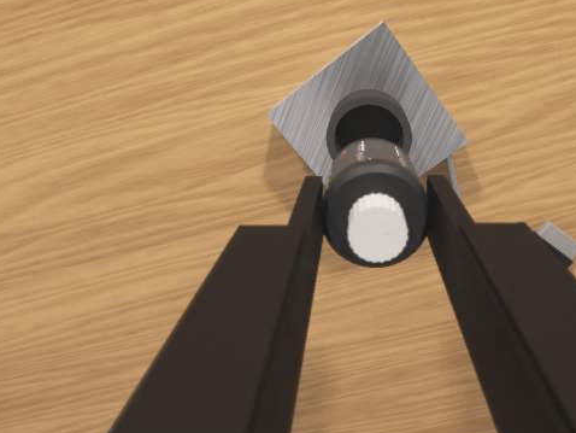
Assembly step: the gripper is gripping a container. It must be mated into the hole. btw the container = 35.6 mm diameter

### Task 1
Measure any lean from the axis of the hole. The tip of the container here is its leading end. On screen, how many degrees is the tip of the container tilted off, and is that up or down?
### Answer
3°, down
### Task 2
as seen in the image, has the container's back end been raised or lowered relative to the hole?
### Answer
it's been raised.
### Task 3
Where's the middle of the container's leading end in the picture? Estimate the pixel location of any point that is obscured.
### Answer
(371, 179)
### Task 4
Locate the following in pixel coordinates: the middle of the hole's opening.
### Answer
(369, 139)
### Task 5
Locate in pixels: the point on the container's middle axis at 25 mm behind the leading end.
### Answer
(374, 199)
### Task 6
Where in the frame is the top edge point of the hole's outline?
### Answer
(369, 104)
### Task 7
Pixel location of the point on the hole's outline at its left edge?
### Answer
(334, 139)
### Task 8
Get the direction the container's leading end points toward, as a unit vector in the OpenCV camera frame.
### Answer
[-0.01, -0.27, 0.96]
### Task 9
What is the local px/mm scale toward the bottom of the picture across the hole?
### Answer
1.8
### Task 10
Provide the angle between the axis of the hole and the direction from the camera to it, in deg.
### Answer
15°
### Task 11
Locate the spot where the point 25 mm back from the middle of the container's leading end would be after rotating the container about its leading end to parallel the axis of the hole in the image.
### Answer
(373, 203)
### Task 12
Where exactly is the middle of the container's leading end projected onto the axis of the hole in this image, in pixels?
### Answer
(370, 180)
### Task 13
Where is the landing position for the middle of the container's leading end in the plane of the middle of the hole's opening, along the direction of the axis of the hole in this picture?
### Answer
(369, 139)
